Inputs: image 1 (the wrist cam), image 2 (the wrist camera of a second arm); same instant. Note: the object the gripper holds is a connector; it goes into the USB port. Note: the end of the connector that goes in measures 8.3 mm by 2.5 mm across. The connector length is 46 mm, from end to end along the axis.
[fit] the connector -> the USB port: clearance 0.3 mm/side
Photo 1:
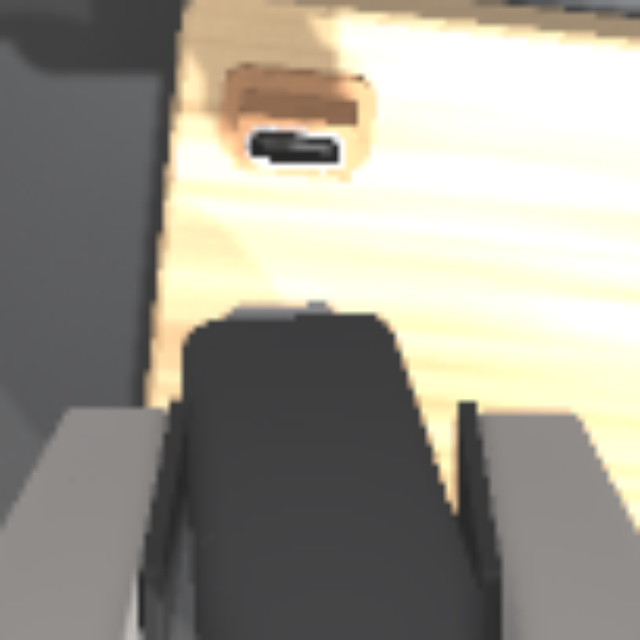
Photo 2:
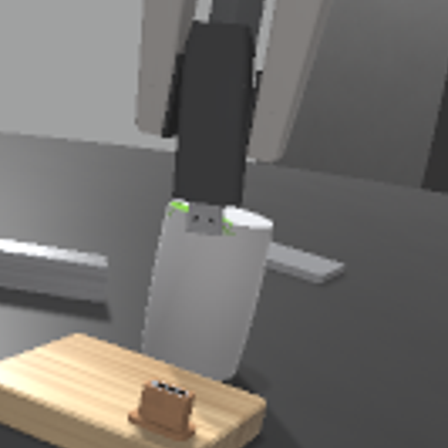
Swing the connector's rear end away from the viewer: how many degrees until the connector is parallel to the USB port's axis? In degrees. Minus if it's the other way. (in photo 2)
-1
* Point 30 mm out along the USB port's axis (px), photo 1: (286, 283)
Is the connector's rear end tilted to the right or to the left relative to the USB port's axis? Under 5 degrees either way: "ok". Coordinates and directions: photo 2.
Left
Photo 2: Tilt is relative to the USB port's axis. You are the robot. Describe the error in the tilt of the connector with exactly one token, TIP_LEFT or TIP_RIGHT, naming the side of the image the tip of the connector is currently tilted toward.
TIP_RIGHT
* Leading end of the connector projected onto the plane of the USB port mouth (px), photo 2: (169, 389)
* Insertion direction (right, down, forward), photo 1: [-0.01, -0.23, 0.97]
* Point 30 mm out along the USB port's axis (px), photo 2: (197, 264)
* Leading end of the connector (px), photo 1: (280, 317)
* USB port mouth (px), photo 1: (295, 148)
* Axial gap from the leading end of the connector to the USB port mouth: 37 mm
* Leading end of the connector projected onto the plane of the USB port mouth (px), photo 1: (292, 142)
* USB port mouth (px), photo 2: (169, 388)
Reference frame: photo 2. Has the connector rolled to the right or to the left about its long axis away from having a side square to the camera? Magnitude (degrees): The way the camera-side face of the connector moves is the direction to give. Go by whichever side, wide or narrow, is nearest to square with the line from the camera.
Hard to tell from this view: probably between 41 degrees left and 1 degree right. A closer look or another angle would help.
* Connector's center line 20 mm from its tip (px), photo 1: (307, 456)
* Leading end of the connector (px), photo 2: (204, 233)
